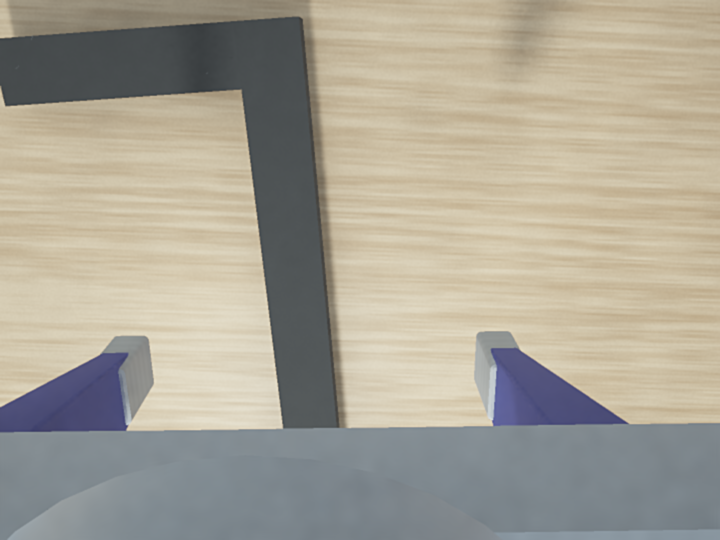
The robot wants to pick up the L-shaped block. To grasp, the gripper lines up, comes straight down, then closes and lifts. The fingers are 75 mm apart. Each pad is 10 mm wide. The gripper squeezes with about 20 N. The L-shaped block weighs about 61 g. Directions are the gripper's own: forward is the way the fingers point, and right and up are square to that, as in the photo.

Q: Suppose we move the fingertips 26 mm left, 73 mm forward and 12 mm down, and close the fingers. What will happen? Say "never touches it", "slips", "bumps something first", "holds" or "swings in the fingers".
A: holds

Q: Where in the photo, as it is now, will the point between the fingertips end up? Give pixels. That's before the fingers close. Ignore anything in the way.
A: (252, 297)
